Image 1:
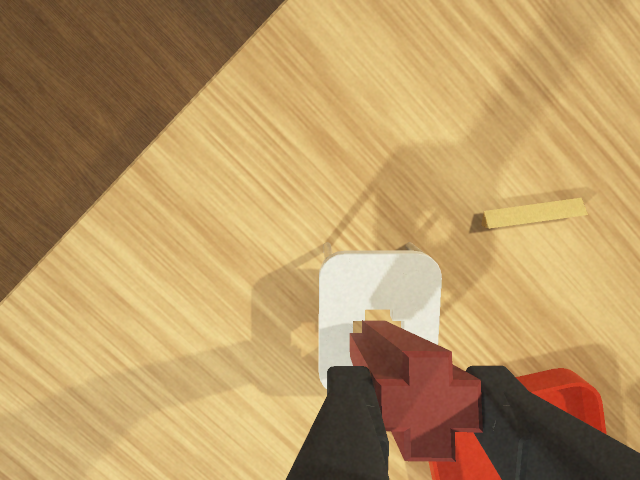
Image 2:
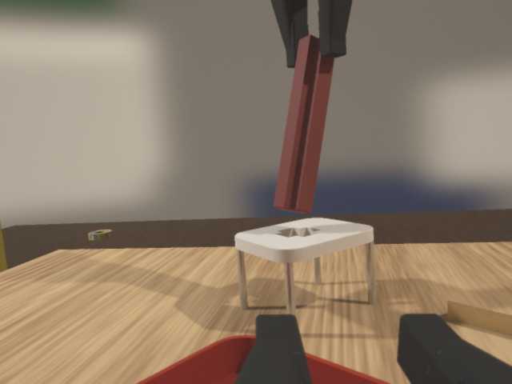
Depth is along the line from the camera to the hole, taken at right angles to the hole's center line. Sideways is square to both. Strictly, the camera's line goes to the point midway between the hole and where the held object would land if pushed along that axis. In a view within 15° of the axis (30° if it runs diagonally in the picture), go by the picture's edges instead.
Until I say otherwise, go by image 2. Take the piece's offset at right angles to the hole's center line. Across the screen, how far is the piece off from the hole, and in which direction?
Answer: 3 mm to the left
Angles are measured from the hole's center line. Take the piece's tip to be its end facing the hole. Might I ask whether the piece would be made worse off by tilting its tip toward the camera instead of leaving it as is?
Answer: Yes
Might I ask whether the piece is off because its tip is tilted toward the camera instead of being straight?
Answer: Yes
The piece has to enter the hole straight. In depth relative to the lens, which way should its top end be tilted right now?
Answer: Toward the lens
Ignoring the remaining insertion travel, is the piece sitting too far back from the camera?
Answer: Yes.
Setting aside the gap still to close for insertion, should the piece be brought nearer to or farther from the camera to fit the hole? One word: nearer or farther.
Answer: nearer
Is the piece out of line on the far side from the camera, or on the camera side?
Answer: On the far side from the camera, 3 mm.
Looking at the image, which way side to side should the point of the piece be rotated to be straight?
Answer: Right
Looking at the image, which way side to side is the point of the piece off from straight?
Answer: Left
